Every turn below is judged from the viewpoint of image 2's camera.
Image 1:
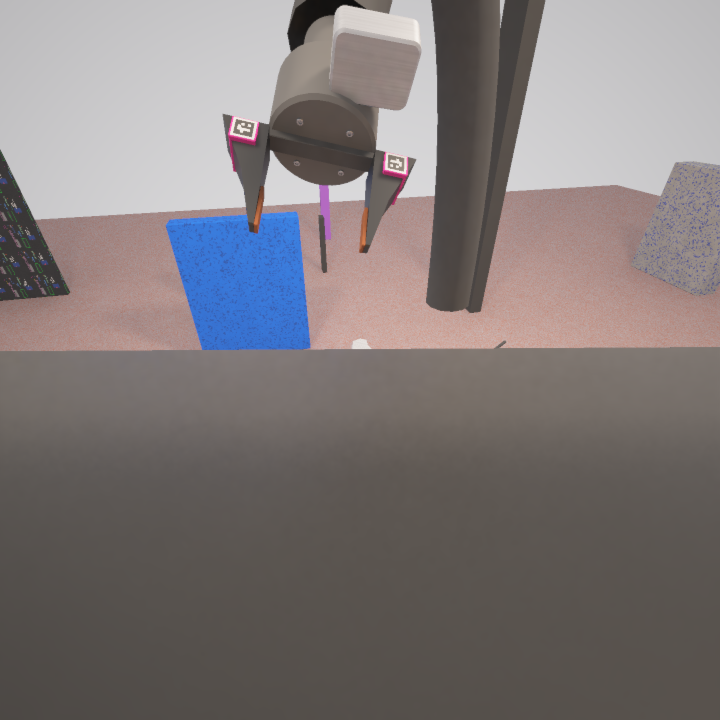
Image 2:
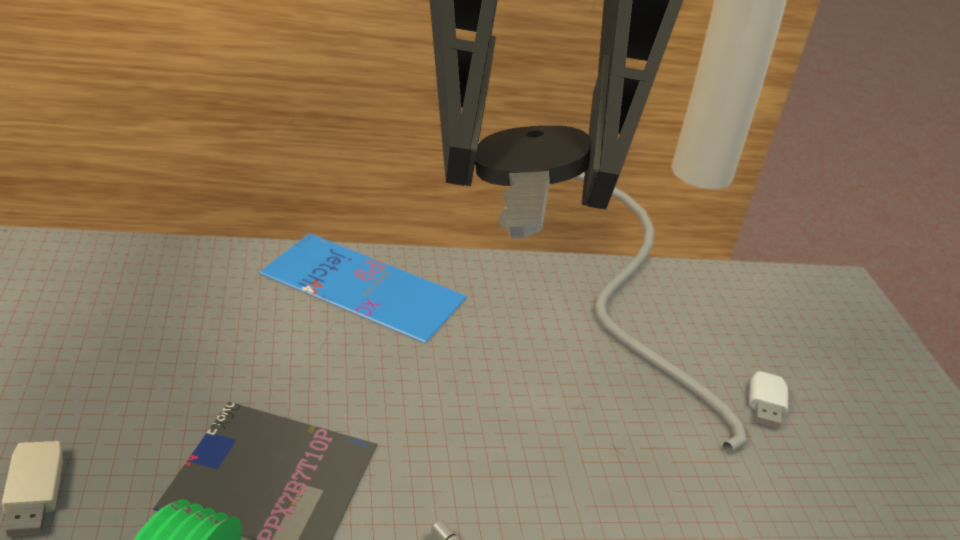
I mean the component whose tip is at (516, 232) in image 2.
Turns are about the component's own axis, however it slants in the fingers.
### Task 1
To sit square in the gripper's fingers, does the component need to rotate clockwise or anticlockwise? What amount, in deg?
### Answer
14.9 degrees clockwise
